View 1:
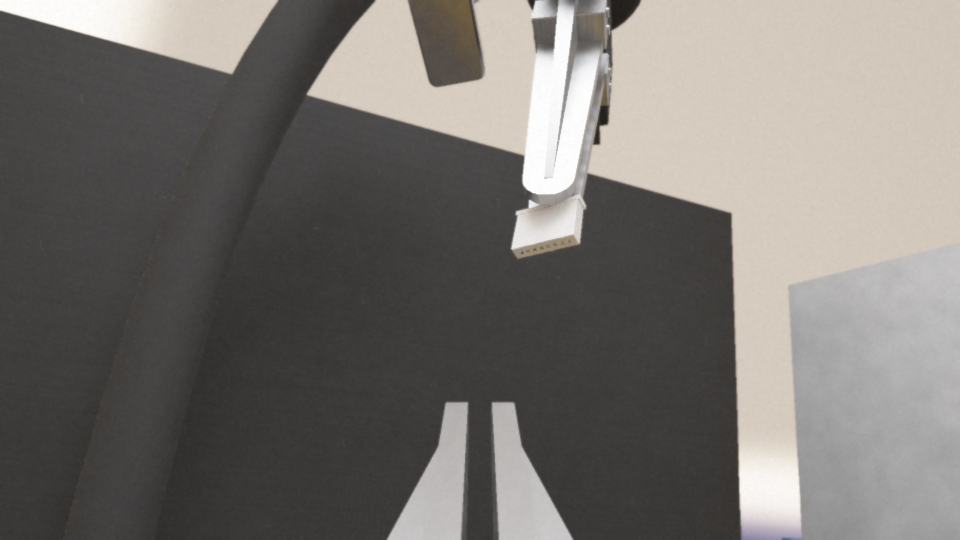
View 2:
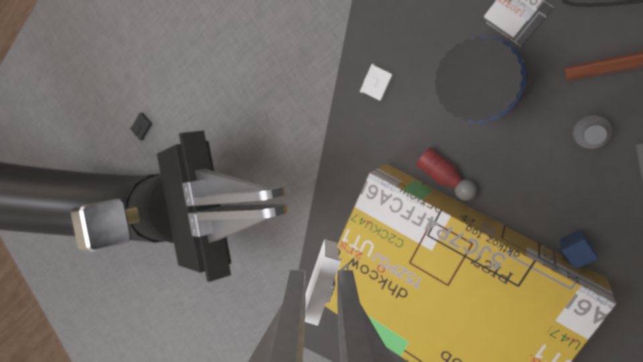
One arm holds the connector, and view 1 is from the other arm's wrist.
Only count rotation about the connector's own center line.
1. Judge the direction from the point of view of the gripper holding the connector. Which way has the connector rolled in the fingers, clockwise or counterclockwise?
Clockwise
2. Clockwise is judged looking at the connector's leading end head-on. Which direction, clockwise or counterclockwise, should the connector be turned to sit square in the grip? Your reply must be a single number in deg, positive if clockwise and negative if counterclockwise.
18.1
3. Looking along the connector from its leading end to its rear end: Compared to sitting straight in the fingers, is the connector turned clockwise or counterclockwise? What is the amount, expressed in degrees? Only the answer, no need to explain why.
Counterclockwise, 18.1°
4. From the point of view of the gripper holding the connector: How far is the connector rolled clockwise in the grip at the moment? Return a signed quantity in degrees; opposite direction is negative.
18.1
